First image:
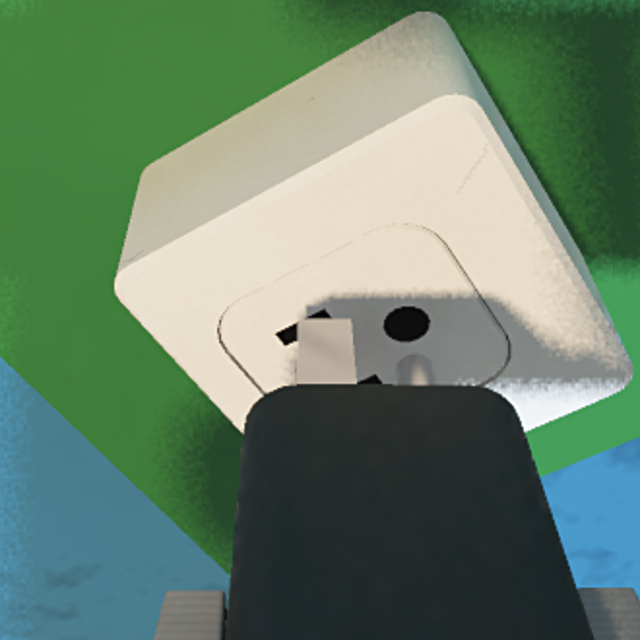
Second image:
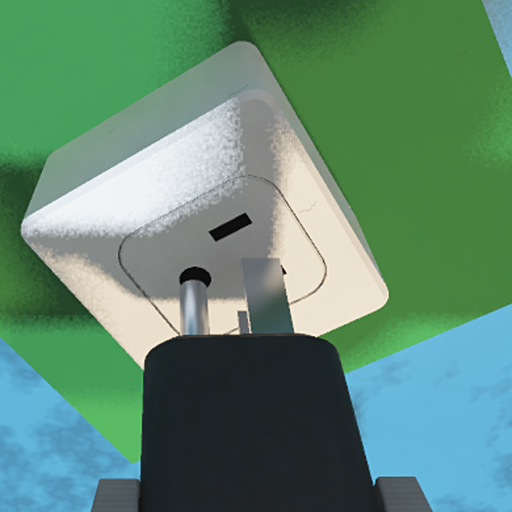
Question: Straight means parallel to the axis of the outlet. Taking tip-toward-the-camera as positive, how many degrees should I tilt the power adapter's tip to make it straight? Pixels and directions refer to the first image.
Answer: 8 degrees
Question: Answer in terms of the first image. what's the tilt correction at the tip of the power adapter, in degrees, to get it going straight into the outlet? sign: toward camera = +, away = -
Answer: +8°
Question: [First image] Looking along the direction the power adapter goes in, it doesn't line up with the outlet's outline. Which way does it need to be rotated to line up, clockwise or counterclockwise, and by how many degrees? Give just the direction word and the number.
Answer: counterclockwise 32
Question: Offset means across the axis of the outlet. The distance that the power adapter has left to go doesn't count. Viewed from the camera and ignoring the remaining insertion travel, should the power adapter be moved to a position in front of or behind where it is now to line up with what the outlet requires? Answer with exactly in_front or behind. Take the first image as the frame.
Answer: behind
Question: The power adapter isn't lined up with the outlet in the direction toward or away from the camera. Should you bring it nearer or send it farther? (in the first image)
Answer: Farther
